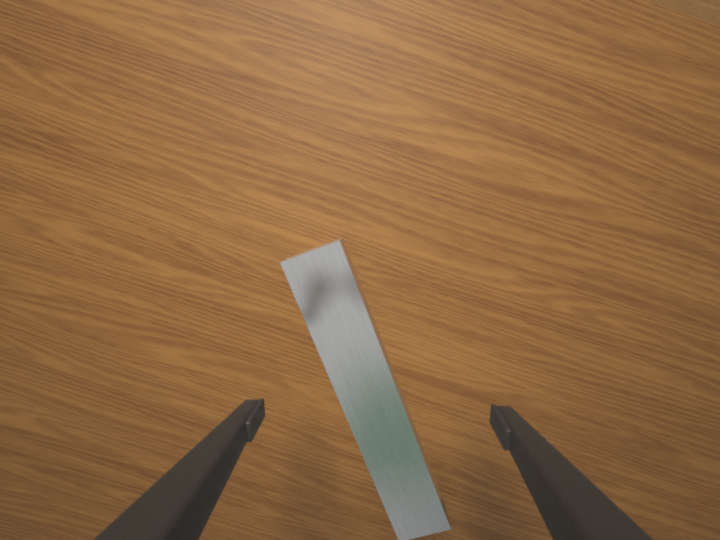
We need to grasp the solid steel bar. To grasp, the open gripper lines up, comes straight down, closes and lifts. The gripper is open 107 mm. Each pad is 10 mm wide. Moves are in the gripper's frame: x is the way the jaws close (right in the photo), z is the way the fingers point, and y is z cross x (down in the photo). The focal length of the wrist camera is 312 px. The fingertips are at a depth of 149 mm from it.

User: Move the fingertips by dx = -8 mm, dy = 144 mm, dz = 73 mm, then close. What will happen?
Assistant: A finger hits the solid steel bar on the way in.

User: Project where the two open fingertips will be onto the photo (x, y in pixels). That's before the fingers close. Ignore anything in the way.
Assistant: (299, 507) and (432, 512)

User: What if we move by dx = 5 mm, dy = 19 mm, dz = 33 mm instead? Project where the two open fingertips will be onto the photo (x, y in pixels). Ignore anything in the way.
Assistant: (295, 400) and (476, 405)

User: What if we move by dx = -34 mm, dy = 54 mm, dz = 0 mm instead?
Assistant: (208, 496) and (412, 505)
